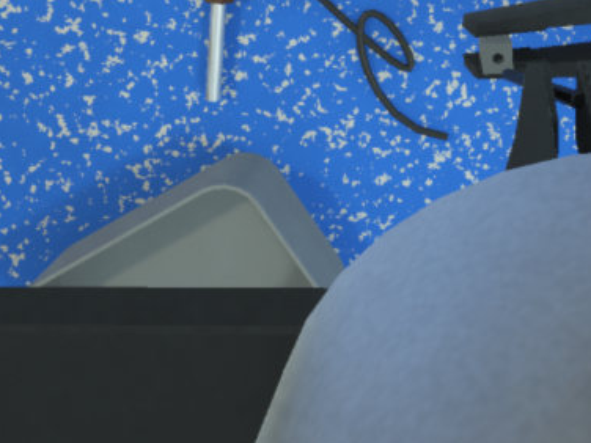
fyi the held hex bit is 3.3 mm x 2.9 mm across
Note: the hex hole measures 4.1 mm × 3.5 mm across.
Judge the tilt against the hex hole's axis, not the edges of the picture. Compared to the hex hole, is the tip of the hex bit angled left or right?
Left.
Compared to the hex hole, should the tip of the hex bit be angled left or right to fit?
Right.
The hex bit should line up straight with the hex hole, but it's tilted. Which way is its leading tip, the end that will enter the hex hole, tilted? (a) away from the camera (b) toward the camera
a
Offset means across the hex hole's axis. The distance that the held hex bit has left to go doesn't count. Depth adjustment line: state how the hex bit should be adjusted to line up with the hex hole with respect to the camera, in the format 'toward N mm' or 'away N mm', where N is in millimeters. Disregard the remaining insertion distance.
away 4.4 mm
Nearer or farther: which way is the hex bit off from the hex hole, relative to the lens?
Nearer
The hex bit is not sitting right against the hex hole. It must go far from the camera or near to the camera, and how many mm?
Far from the camera, by 4.4 mm.
